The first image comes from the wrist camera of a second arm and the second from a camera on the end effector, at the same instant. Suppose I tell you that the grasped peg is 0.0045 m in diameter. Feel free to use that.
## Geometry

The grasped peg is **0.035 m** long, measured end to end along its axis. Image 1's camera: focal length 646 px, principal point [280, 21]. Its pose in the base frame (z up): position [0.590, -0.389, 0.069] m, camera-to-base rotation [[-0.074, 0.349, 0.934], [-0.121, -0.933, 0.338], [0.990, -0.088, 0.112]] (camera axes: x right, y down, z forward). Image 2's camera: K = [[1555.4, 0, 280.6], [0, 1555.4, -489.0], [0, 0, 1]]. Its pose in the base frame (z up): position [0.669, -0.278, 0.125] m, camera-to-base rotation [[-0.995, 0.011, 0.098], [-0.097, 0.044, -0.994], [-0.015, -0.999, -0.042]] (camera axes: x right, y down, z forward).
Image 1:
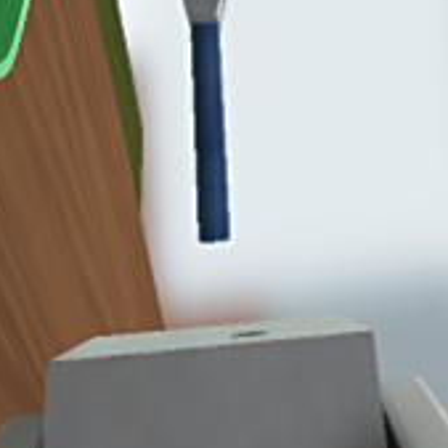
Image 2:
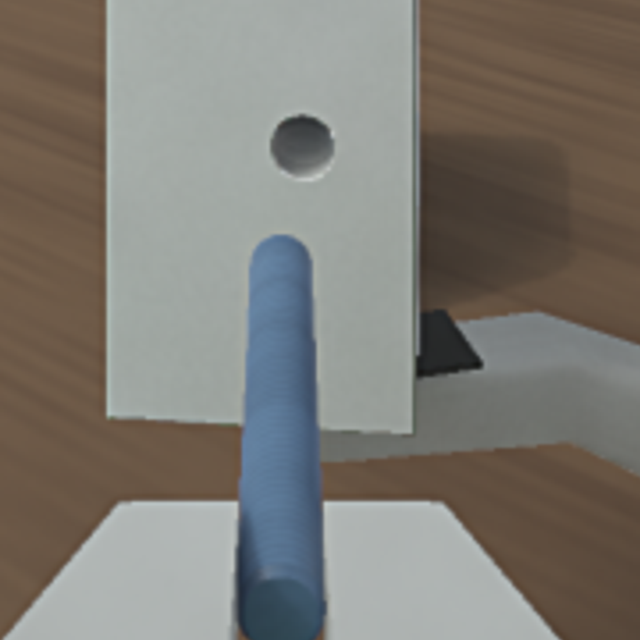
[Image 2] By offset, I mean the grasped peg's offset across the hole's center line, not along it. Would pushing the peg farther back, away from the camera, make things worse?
Yes

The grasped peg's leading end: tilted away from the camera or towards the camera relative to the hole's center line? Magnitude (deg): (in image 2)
1° away

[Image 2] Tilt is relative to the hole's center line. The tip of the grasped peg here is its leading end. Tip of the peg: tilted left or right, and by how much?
Left by 5°

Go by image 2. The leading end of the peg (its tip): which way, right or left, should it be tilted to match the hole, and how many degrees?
Right, 5°

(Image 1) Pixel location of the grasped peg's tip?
[214, 242]

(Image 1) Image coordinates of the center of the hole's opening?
[247, 334]

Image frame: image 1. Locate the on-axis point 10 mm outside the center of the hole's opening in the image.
[242, 250]

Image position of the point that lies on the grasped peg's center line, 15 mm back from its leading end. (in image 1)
[209, 127]

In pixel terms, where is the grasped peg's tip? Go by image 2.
[281, 263]

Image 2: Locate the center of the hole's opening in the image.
[303, 147]

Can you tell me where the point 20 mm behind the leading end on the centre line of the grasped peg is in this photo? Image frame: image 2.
[281, 428]

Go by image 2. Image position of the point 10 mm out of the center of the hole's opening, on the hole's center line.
[291, 204]

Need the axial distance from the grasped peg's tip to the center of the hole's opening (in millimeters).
11.3

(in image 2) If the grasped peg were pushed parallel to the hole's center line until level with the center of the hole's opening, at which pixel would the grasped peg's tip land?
[295, 193]

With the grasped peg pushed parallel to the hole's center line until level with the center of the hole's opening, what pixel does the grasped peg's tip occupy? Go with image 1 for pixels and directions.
[218, 336]

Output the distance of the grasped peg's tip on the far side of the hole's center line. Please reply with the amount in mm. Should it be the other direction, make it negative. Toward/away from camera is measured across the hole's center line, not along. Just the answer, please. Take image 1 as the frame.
0.7
